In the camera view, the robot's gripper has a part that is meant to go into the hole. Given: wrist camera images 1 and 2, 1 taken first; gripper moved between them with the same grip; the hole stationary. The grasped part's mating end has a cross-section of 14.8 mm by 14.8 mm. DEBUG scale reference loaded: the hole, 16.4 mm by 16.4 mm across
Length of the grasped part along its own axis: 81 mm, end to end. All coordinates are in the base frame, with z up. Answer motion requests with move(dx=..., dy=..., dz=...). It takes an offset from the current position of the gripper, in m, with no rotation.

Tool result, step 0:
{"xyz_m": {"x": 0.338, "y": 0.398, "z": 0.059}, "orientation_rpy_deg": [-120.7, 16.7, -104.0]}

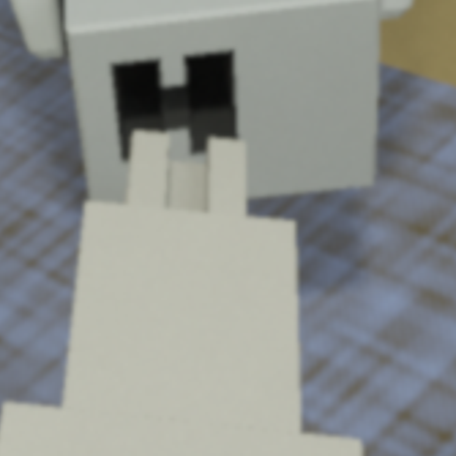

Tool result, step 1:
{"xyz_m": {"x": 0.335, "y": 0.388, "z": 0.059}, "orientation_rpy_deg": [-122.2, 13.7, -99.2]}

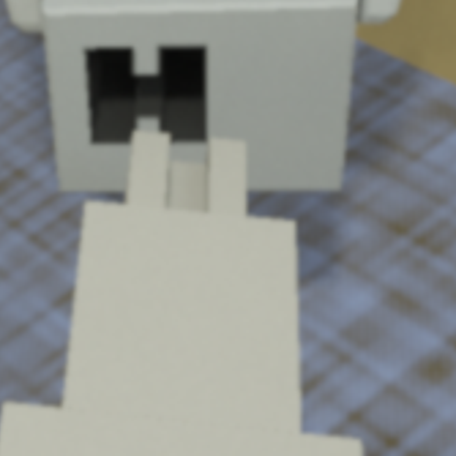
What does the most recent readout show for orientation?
[-122.2, 13.7, -99.2]
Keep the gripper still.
move(dx=0.000, dy=0.000, dz=0.000)
